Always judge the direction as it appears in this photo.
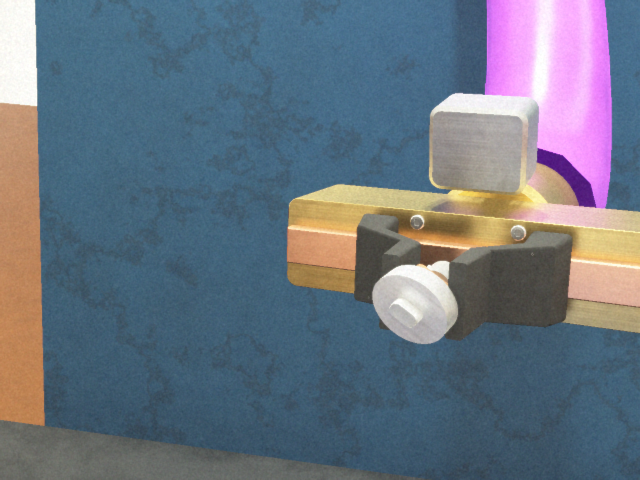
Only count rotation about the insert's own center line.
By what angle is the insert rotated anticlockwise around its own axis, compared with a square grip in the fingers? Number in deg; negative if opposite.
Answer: -32
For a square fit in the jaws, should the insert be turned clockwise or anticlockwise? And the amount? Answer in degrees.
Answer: 32° anticlockwise
